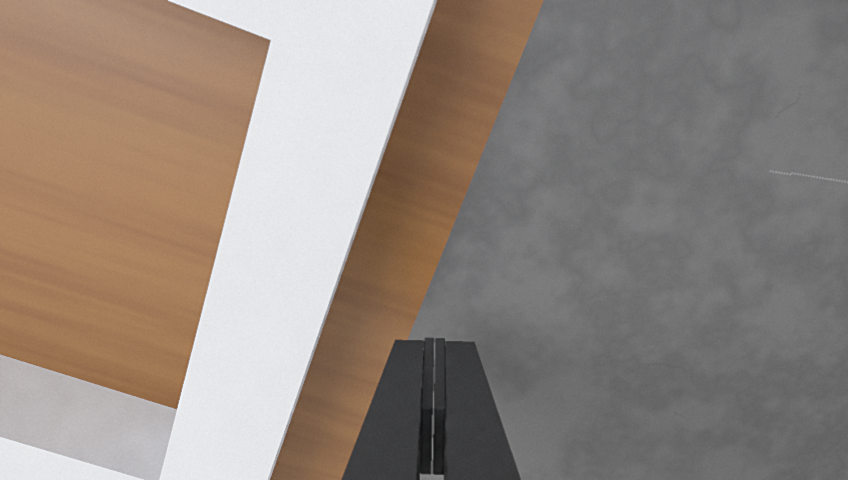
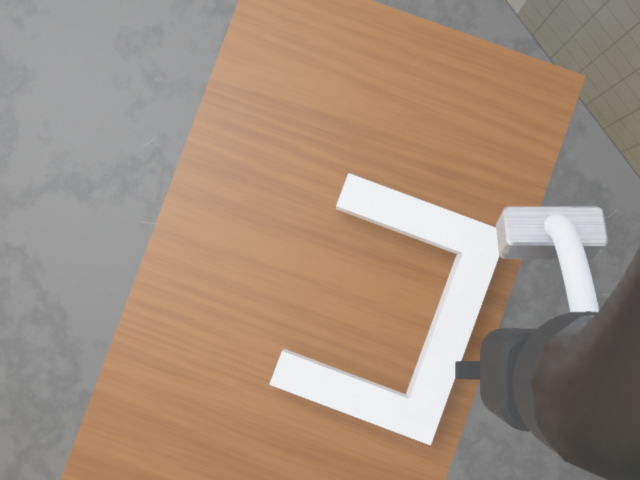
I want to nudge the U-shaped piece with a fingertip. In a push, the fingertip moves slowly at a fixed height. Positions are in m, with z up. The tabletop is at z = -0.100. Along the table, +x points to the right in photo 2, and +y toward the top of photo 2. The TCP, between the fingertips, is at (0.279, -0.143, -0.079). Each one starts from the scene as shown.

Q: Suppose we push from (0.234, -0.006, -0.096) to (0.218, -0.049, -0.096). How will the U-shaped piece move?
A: It slides along with almost no turn.

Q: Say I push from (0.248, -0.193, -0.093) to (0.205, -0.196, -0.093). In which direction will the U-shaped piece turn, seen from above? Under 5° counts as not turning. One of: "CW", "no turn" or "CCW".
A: CW

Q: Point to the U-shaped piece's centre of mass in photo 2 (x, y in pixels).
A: (407, 314)

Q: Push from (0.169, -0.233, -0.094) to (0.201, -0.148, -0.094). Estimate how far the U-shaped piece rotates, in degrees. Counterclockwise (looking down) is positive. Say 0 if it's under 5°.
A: 0

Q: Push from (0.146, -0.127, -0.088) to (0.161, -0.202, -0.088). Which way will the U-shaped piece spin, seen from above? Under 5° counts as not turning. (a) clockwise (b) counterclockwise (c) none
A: b

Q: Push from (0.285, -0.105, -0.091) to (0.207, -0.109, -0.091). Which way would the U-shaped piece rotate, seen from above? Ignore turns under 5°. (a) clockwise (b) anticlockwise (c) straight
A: b

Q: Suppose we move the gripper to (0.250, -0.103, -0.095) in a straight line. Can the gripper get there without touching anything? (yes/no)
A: no

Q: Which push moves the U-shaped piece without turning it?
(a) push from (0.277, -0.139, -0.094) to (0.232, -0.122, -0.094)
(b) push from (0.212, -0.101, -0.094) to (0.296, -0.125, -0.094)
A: (a)

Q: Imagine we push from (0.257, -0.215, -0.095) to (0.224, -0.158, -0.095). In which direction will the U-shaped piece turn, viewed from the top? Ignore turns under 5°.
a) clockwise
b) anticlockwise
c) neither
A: a

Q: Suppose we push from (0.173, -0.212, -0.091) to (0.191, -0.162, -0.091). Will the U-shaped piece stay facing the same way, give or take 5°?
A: Yes
